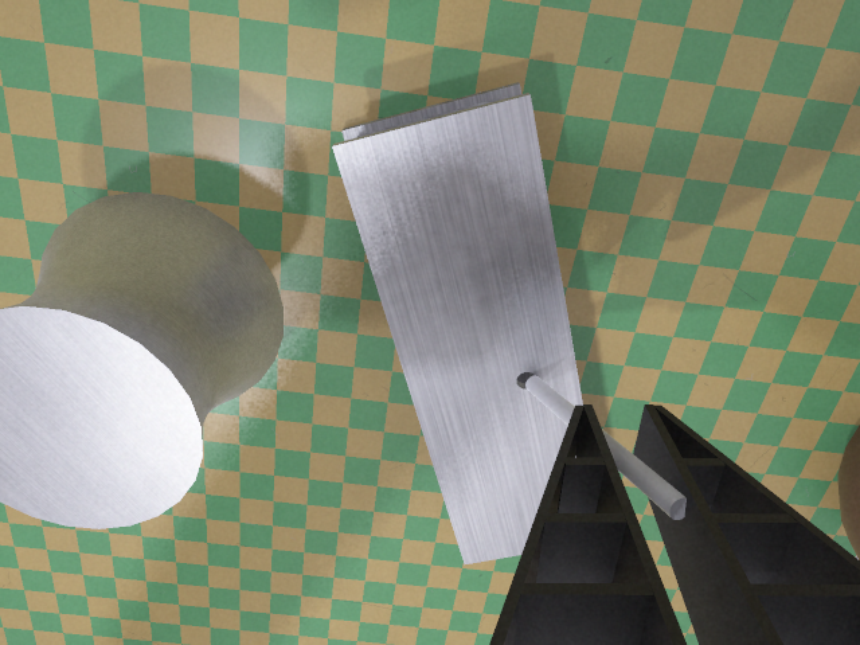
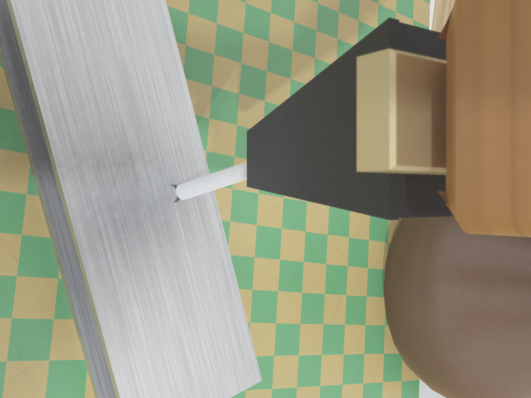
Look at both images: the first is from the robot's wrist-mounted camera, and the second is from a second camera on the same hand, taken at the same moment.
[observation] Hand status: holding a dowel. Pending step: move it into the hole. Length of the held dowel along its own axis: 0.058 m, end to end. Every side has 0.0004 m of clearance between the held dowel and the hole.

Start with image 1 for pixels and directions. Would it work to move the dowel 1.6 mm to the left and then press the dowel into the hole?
Not yet. Swing the dowel's tail end 19° to the left and 4° further from the camera, pivoting on its leading end. Then make that move, and slide it straight in.
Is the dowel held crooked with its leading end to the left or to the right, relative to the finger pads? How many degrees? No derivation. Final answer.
left, 17°
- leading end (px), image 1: (533,383)
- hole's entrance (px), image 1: (526,380)
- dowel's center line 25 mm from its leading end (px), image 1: (583,426)
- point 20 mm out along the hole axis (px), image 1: (538,427)
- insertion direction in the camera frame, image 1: [0.01, -0.46, 0.89]
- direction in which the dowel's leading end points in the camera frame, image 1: [-0.29, -0.28, 0.91]
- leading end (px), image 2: (181,192)
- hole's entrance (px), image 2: (173,193)
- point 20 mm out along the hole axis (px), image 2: (210,187)
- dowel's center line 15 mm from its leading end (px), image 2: (221,179)
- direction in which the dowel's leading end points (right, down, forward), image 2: [-0.79, 0.23, 0.57]
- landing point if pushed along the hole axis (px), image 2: (178,192)
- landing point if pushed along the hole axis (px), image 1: (532,380)
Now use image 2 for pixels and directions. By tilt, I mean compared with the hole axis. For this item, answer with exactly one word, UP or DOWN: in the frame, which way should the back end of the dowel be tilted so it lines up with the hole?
DOWN
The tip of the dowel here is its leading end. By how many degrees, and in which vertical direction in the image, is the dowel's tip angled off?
7° down
